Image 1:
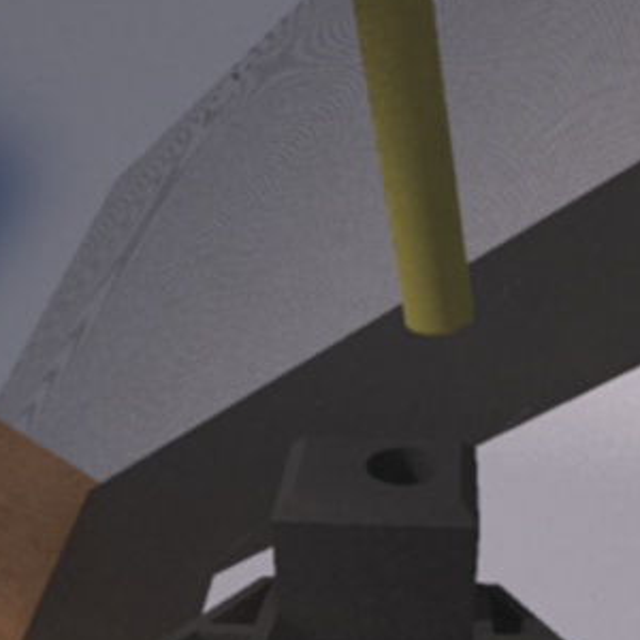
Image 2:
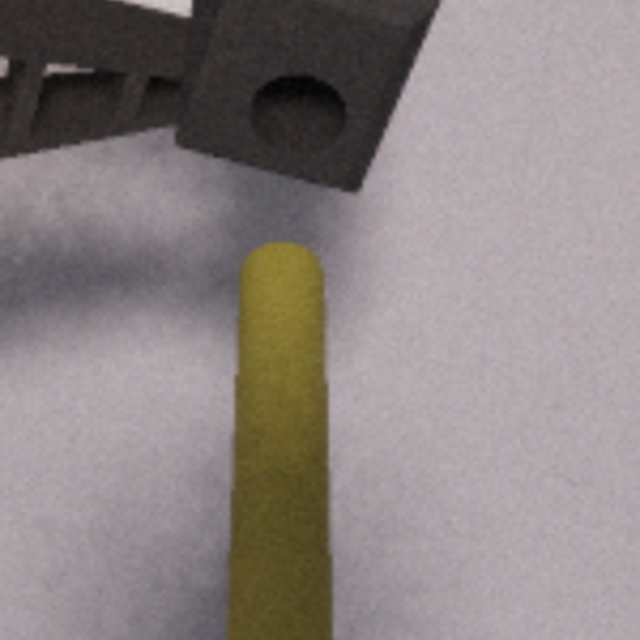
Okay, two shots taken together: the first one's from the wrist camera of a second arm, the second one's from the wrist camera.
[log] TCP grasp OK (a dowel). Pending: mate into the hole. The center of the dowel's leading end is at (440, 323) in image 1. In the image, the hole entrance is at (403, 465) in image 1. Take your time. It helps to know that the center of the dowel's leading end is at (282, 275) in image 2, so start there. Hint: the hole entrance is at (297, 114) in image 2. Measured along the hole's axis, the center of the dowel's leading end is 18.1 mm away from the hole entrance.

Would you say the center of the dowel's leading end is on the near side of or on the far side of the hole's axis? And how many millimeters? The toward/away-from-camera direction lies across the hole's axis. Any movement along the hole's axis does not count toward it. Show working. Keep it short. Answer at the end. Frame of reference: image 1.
Image 1: tip at (440, 323), hole at (403, 465)
Image 2: tip at (282, 275), hole at (297, 114)
Let g be the gap along the axis, d the offset away from image 1's camera, and s the offset to the right in image 1
s ≈ 3.8 mm
In image 1 it looks 15.8 mm out along the axis: 0.87 g + 0.5 d - 0.01 s = 15.8
In image 2 it looks -0.6 mm across the axis (right is positive): 0.97 d - 0.24 s = -0.6
Solving: g = 18.0 mm, d = 0.3 mm
=> Far side, 0.3 mm
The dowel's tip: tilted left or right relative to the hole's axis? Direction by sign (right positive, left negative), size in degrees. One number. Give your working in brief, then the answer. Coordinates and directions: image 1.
Tip at (440, 323)
30 mm back along its center line: (397, 31)
If it were straight, that would be at (451, 26)
The difference has a component of 53.8 px left
At about 10.51 px/mm, that's 53.8 / 10.51 = 5.1 mm
Its back end leans asin(5.1 / 30) = 10° that way, so its tip points right
=> 10
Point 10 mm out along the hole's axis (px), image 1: (404, 389)
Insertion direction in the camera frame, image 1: [-0.01, 0.85, 0.52]
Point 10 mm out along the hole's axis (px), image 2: (294, 183)
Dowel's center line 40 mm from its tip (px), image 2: (280, 568)
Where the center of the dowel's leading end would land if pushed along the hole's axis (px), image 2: (289, 146)
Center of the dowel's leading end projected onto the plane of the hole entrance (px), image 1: (435, 465)
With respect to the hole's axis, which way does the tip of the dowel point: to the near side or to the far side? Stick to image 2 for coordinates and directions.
Far side
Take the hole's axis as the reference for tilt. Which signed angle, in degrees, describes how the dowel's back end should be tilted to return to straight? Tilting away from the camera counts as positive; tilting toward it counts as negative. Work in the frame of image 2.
+10°
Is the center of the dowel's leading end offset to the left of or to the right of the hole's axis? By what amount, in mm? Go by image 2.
Left, 0.6 mm
